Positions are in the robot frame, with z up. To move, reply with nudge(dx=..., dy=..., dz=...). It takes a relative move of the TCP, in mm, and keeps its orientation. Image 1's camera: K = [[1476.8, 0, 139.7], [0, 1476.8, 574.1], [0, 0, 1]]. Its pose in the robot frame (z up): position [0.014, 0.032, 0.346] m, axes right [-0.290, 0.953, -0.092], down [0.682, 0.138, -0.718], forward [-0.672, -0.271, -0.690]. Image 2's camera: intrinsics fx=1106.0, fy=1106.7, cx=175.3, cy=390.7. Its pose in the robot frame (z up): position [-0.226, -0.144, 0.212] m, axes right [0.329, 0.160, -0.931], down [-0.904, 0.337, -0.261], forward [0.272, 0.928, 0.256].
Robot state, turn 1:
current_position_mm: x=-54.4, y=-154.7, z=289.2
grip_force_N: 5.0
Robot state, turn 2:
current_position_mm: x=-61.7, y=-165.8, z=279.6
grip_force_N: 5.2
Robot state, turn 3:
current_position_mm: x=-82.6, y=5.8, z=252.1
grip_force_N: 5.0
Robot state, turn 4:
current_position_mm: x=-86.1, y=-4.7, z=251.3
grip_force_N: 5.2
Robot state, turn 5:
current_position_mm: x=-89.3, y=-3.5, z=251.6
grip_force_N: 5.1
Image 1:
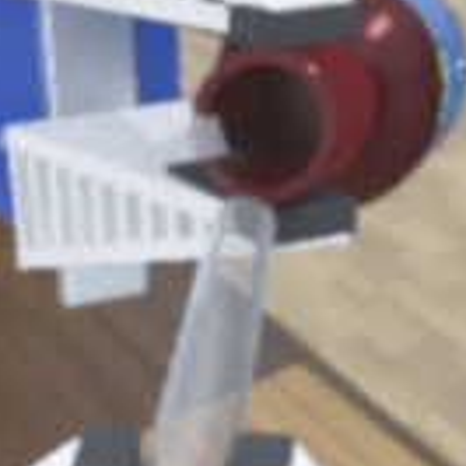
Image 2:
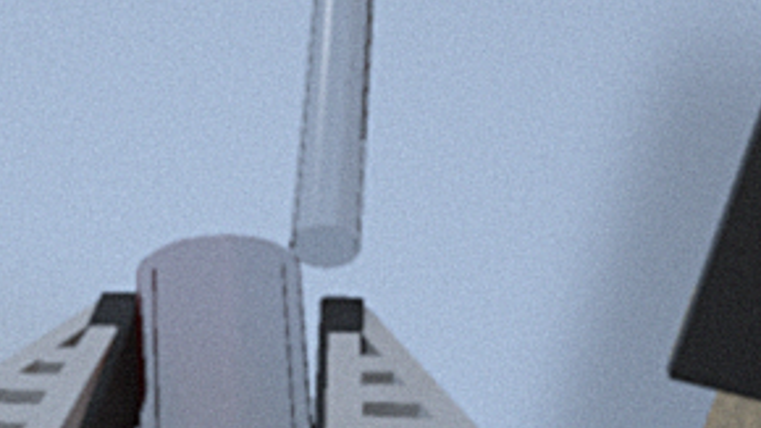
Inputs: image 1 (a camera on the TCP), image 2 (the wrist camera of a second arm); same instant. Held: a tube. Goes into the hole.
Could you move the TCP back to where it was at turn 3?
nudge(dx=6.7, dy=9.3, dz=0.5)

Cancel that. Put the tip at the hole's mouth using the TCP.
nudge(dx=-6.1, dy=1.6, dz=12.4)
